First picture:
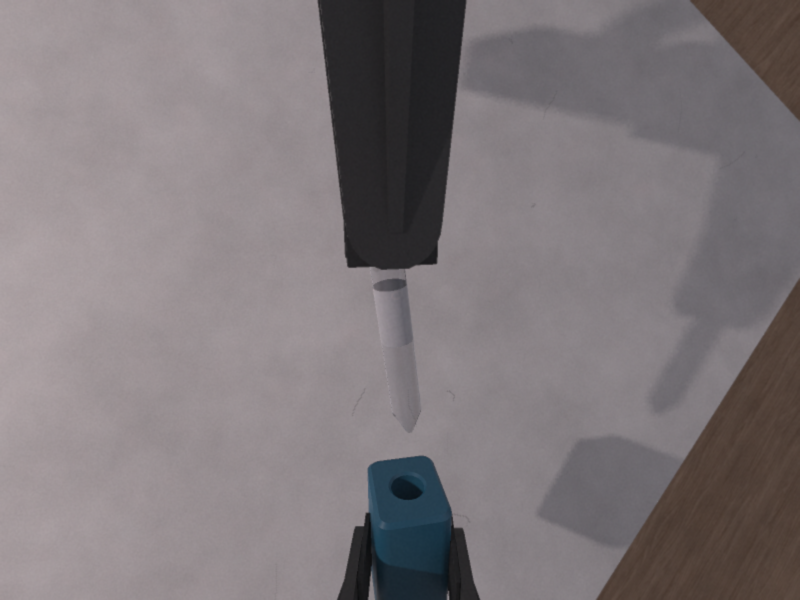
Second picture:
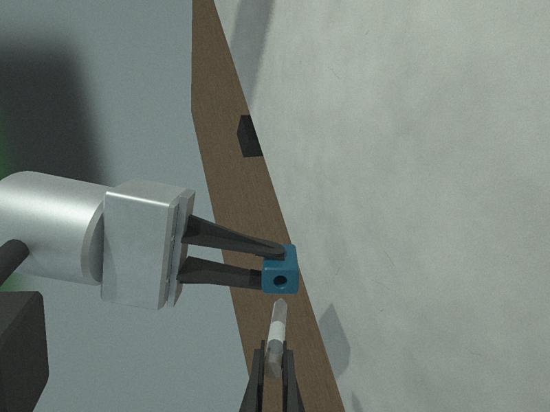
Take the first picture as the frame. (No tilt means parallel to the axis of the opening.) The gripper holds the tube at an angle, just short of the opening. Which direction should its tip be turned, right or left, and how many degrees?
Left, 6 degrees
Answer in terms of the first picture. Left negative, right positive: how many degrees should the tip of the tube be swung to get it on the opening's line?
-6°
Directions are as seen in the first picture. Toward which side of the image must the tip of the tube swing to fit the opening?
Left
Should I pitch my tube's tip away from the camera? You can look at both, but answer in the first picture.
No.
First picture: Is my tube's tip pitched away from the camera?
Yes.
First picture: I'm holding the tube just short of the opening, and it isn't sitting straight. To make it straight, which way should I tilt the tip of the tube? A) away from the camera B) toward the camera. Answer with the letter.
B
